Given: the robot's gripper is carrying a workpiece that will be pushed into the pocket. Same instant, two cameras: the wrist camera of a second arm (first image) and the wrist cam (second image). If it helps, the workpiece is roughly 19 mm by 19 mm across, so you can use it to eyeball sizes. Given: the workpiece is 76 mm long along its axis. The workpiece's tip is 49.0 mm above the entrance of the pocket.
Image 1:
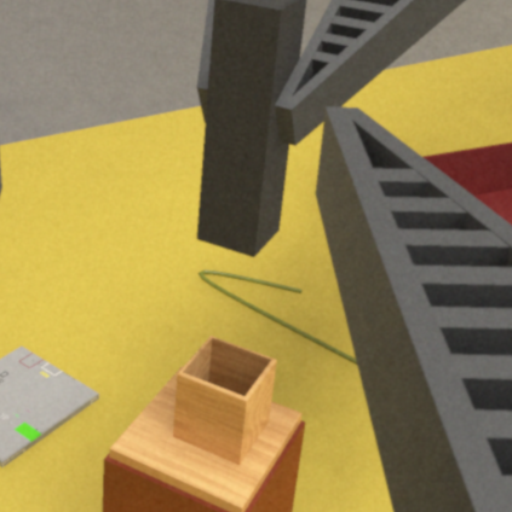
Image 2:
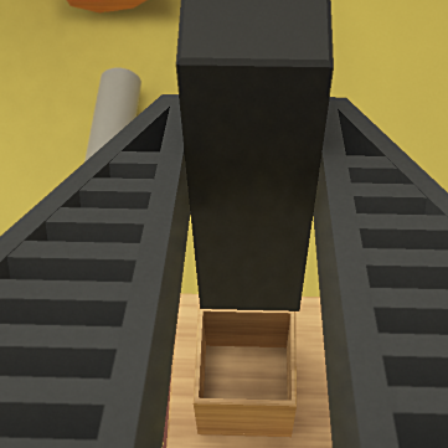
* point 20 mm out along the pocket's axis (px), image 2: x=246, y=322
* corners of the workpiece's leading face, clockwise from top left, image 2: x=207, y=225, x=295, y=227, x=296, y=309, x=203, y=307
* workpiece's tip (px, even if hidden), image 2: x=250, y=266
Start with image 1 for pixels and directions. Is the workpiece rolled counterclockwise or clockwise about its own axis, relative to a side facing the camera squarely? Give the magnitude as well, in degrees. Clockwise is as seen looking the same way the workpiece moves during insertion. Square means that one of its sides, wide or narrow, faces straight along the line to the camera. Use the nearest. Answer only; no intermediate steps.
22° clockwise
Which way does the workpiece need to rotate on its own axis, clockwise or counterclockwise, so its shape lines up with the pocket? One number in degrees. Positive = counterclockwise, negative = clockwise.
0
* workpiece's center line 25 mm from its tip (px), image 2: x=251, y=203
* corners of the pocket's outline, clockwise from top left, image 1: x=212, y=337, x=272, y=359, x=244, y=396, x=182, y=372
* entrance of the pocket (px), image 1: x=227, y=365
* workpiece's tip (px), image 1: x=238, y=236
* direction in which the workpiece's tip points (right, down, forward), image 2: [0.01, 0.55, 0.84]
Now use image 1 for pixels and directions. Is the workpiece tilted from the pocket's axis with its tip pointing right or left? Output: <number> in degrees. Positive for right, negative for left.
0
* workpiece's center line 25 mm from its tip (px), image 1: x=245, y=162
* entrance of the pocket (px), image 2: x=245, y=354
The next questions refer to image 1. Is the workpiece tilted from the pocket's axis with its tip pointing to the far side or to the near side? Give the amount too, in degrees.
0°
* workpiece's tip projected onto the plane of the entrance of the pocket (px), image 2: x=248, y=354
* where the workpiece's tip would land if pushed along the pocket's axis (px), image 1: x=225, y=365
